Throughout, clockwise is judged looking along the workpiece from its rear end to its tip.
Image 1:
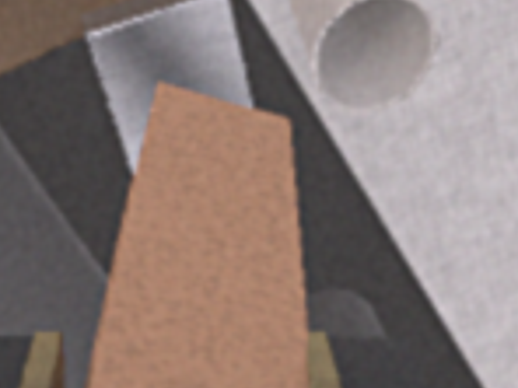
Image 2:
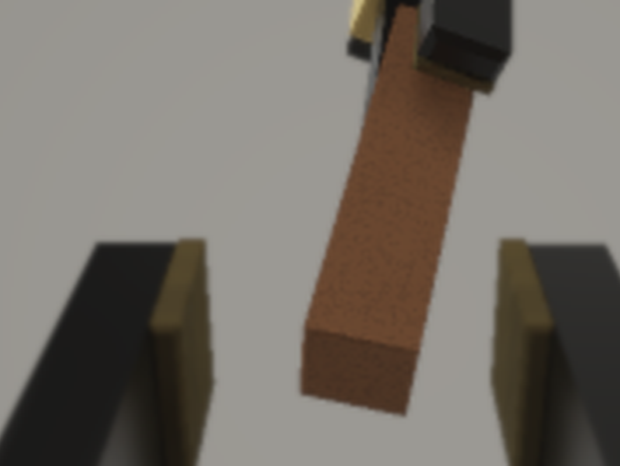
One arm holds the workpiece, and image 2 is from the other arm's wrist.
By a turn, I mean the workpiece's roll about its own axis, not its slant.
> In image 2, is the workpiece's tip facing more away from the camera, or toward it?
toward
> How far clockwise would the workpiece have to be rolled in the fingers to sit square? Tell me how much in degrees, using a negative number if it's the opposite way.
-14.8
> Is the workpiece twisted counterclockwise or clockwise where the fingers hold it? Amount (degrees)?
14.8° clockwise
